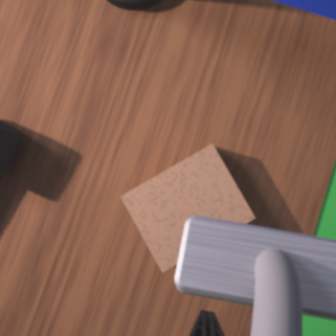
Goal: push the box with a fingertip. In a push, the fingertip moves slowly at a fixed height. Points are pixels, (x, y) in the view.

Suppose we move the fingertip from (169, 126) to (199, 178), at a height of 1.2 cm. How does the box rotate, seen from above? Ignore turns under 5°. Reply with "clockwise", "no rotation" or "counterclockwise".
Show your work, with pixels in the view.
In the view, it goes mostly down.
The center of mass is at (188, 205).
The push's line passes right of the center of mass.
Pushing down, right of the center of mass, turns it clockwise.
Answer: clockwise
